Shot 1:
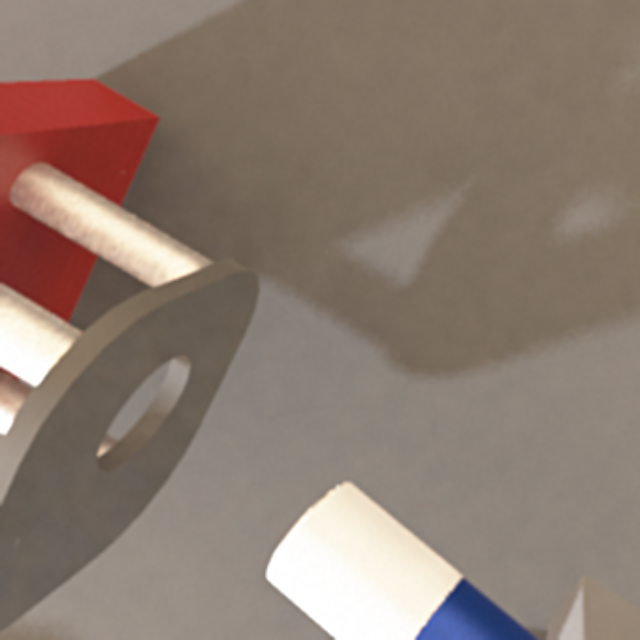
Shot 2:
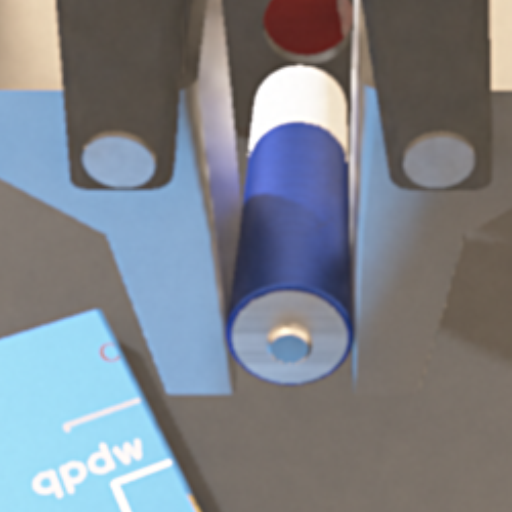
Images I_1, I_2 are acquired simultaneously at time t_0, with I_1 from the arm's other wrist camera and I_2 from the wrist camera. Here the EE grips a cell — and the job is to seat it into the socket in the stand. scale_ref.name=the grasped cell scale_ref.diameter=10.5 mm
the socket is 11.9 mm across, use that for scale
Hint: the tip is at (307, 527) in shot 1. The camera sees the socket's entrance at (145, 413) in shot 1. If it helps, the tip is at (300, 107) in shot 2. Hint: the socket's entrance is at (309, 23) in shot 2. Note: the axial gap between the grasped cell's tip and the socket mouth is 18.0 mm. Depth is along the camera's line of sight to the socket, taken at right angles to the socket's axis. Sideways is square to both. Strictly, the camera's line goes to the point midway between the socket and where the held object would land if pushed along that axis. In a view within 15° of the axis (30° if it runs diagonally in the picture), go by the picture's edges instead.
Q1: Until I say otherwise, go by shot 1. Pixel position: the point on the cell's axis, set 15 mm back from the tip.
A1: (433, 633)
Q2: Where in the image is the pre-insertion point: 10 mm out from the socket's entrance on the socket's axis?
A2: (237, 468)
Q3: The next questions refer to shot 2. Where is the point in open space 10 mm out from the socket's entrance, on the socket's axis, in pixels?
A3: (314, 63)
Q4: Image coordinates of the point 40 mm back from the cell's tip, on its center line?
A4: (291, 310)
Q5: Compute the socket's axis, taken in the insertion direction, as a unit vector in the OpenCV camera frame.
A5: [-0.08, -0.67, 0.73]
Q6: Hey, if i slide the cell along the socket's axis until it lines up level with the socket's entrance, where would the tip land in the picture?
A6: (292, 31)
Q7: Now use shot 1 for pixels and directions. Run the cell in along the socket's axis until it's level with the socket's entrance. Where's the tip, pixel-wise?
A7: (143, 428)
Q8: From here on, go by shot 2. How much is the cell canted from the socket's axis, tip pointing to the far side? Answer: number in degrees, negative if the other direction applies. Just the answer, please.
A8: 8
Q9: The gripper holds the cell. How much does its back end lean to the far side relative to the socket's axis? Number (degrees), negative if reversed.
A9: -8
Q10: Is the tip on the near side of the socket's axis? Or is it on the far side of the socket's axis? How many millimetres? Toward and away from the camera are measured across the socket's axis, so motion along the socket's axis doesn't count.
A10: far side, 0.8 mm
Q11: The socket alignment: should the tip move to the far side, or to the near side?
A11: near side
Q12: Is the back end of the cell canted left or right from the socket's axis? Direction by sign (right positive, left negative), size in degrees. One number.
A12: -4
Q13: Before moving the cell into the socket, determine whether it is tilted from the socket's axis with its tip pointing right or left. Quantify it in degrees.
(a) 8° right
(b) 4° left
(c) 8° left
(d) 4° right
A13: d
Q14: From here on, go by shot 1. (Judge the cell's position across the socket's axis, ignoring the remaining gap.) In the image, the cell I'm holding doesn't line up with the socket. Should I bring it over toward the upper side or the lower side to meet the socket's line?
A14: upper
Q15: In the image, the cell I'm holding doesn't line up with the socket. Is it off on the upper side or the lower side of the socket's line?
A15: lower
